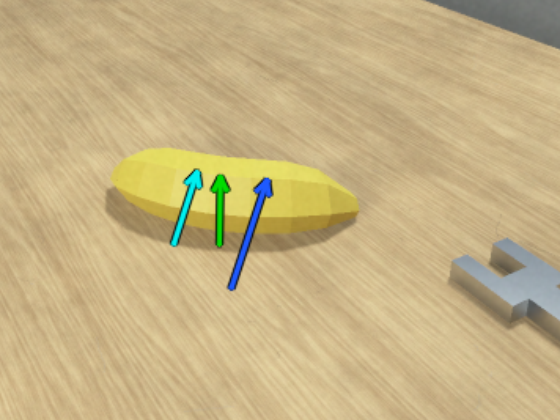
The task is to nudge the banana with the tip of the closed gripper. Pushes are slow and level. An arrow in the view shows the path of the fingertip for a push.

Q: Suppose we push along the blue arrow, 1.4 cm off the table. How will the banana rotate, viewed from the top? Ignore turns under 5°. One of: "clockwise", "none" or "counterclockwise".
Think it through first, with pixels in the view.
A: The push goes from (231, 287) to (266, 180).
In the view, it goes mostly up.
The center of mass is at (222, 190).
The push's line passes right of the center of mass.
Pushing up, right of the center of mass, turns it counterclockwise.
Answer: counterclockwise
